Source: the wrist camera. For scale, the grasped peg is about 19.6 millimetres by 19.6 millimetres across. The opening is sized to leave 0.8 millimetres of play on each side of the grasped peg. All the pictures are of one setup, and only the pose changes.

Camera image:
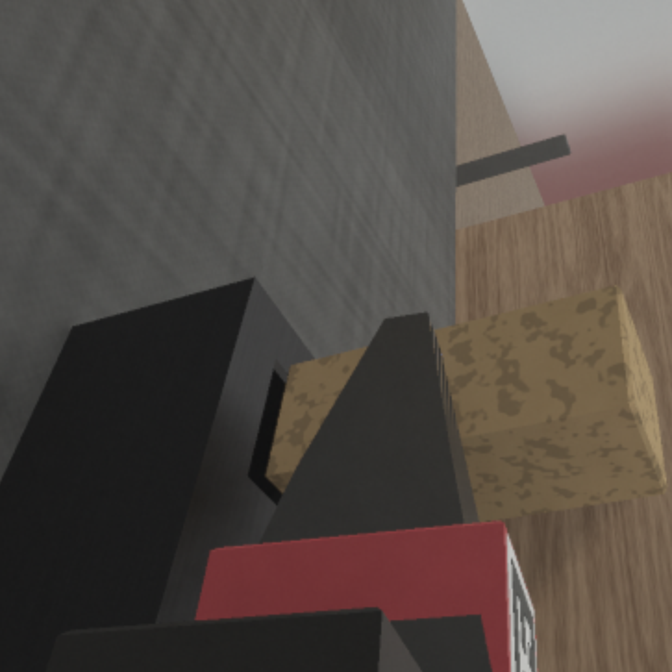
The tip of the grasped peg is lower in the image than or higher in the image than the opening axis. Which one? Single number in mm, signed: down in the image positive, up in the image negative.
0.6
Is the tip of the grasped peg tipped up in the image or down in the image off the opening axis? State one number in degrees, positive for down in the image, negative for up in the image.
1
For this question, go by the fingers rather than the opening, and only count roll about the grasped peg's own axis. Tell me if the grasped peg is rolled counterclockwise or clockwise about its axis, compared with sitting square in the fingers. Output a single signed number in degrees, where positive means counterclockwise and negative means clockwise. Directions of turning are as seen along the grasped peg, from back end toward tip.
0
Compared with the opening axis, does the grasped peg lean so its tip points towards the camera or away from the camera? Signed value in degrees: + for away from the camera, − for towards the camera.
1
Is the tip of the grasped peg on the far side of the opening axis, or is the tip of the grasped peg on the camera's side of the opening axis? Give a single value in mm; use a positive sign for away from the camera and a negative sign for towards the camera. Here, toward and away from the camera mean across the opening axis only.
-10.6
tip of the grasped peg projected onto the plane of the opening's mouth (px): (265, 464)

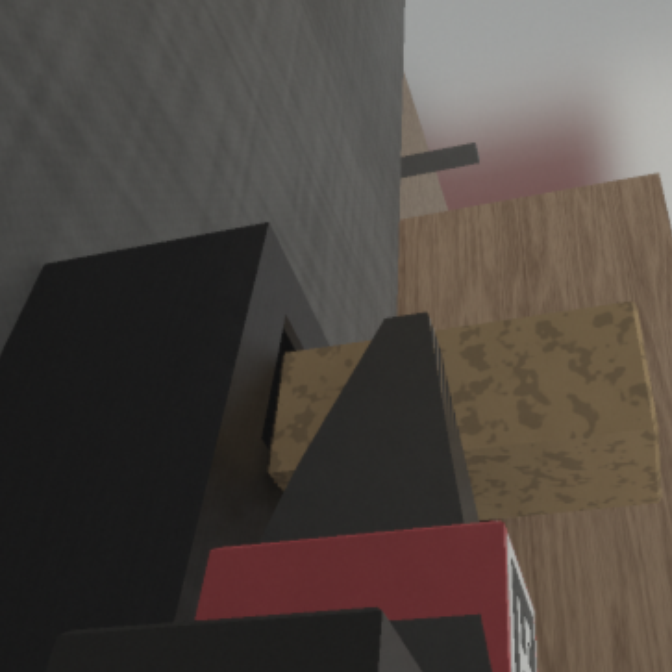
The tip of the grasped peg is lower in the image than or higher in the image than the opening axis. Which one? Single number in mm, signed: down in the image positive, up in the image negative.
3.6
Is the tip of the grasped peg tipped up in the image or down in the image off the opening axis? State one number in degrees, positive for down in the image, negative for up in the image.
0
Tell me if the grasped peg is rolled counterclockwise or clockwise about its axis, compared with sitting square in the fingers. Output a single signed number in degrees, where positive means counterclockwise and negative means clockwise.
5
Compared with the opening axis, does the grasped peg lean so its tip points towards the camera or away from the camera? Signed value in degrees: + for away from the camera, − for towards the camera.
0
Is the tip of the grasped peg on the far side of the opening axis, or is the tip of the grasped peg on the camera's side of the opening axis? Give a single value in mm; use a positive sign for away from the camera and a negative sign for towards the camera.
-3.1
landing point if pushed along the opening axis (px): (298, 446)

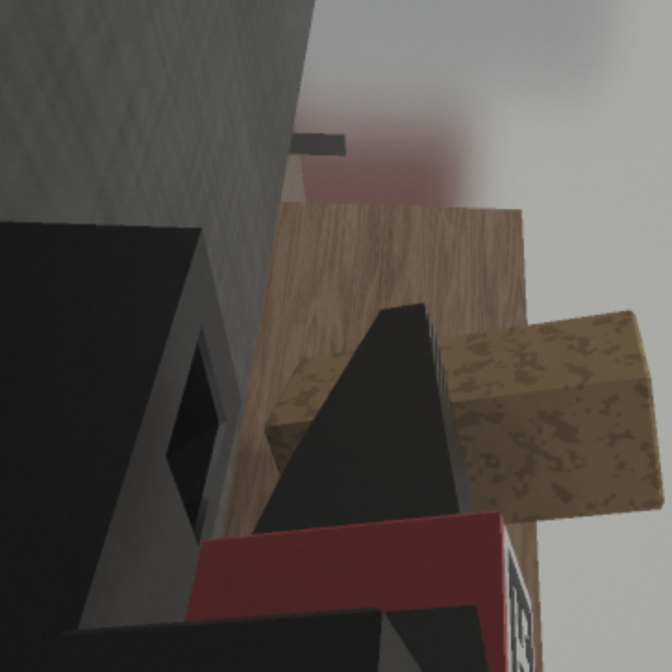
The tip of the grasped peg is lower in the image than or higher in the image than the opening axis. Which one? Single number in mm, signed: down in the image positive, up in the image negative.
1.1
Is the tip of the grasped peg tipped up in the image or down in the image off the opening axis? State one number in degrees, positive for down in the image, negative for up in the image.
9
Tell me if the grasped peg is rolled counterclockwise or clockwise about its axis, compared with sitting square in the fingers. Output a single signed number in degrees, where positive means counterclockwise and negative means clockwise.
-21
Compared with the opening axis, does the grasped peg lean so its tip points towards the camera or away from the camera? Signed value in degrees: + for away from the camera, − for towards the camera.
13
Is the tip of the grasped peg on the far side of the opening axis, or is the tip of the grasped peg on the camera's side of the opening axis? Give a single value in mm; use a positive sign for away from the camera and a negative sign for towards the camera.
1.6
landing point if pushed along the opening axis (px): (202, 444)

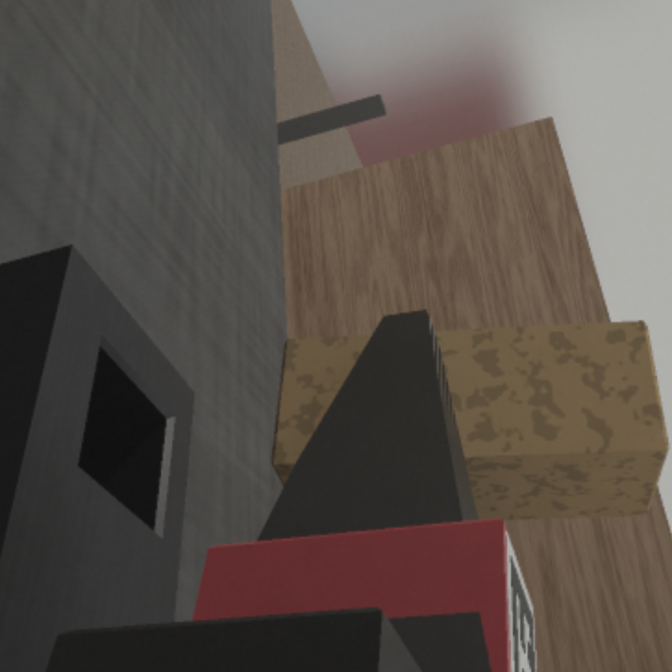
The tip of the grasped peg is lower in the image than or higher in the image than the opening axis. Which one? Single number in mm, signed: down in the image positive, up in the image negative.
4.8
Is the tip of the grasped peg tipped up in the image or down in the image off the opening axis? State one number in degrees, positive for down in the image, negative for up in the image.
-10
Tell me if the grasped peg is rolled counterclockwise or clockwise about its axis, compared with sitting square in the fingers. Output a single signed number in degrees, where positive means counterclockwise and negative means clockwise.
7
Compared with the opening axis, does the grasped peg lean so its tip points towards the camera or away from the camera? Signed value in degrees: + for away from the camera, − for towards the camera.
-4
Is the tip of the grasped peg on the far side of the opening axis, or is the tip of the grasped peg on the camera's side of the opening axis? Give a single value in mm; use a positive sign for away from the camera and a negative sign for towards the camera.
-3.5
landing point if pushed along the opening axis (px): (128, 471)

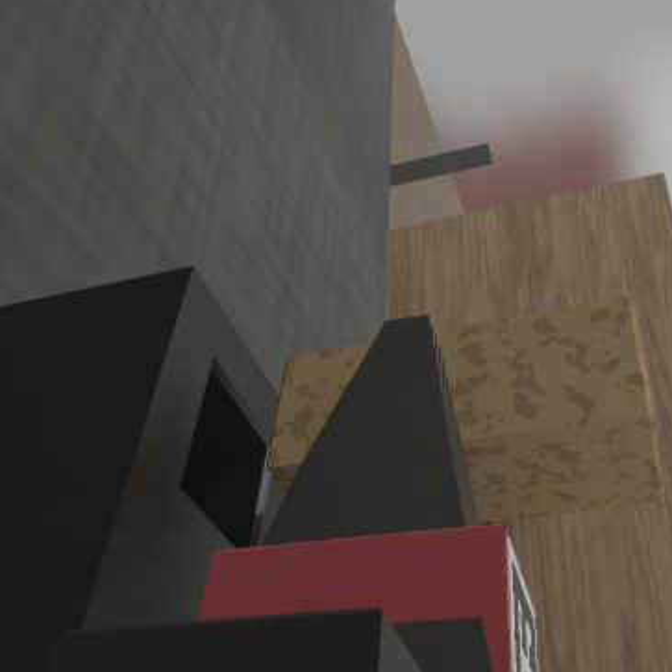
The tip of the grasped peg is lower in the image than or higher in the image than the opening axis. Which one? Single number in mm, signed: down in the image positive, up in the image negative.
-0.5
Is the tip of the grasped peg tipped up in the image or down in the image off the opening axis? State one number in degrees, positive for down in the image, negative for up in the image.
0
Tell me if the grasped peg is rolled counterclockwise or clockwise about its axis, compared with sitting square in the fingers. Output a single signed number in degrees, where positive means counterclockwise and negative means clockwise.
0
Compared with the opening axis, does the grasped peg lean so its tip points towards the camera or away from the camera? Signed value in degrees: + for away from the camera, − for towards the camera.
0
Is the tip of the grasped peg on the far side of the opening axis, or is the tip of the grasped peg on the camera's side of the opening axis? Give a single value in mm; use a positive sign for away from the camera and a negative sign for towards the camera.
0.2
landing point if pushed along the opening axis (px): (234, 459)

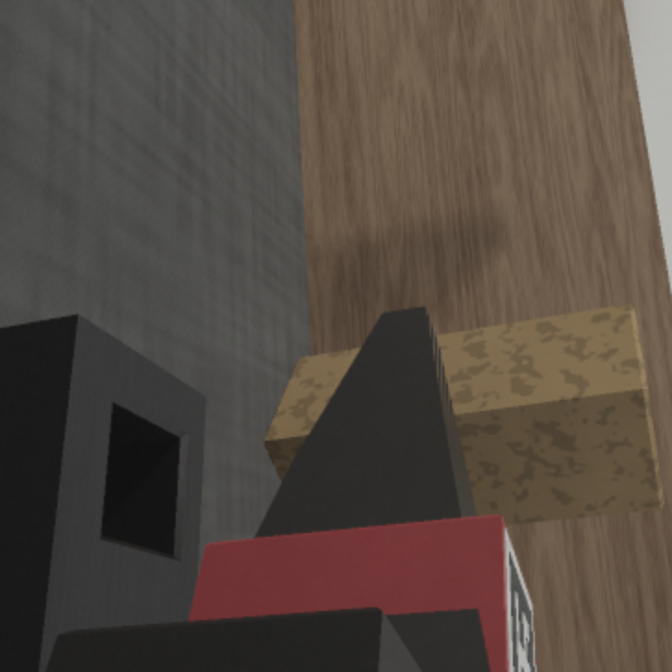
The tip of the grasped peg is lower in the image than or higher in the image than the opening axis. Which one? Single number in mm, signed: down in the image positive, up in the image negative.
-1.8
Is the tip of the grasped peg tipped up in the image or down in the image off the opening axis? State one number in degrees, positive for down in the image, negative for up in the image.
0
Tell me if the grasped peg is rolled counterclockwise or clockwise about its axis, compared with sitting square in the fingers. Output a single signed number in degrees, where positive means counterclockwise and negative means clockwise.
-15
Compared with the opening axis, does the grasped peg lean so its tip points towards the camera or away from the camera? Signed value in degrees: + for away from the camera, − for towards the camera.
1
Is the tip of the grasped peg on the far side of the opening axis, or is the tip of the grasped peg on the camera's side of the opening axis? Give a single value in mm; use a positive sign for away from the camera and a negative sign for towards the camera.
-7.3
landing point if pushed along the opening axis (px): (121, 472)

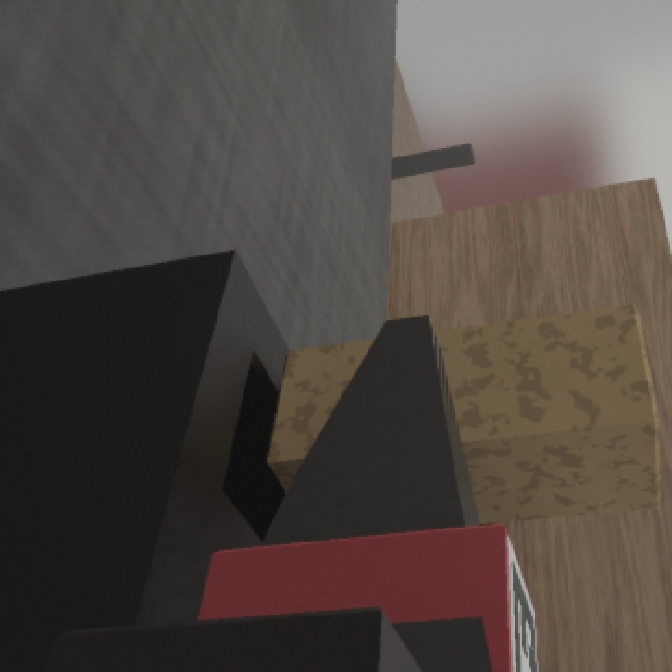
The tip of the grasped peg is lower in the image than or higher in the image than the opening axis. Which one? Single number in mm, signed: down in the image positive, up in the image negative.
-2.2
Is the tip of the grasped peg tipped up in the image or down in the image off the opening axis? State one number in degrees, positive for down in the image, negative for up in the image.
-1
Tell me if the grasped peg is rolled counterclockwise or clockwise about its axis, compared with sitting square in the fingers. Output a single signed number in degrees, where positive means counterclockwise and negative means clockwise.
0
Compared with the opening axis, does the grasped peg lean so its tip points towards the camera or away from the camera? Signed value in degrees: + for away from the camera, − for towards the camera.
-1
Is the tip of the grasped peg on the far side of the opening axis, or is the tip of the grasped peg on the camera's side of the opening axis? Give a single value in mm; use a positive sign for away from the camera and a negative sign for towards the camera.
6.1
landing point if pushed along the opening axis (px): (286, 446)

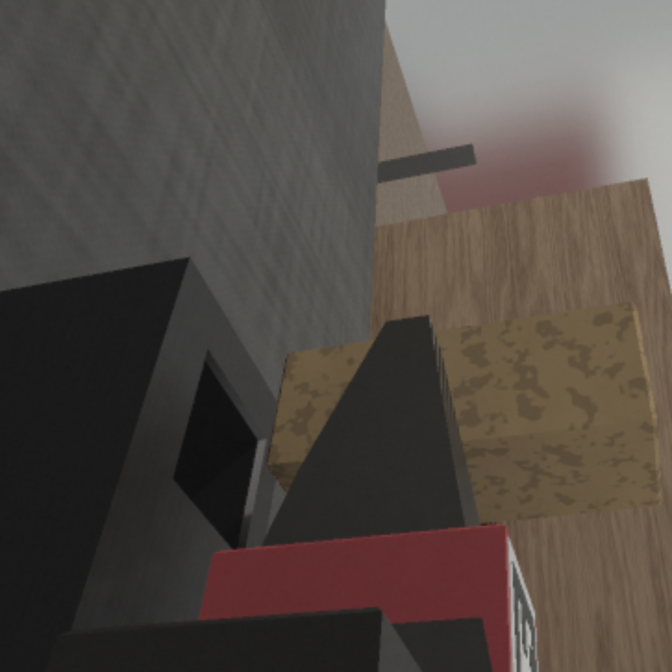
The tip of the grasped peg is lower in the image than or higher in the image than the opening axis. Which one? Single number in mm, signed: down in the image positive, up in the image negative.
0.0
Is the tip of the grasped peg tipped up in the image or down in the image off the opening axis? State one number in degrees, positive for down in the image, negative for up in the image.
0
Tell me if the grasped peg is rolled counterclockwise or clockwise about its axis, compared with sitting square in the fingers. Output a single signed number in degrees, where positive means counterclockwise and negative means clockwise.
0
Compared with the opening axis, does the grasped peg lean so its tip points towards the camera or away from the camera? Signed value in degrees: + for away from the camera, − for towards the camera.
0
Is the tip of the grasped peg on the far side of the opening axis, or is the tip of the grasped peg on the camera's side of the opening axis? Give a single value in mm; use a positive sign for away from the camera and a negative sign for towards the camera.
0.0
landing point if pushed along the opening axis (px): (225, 456)
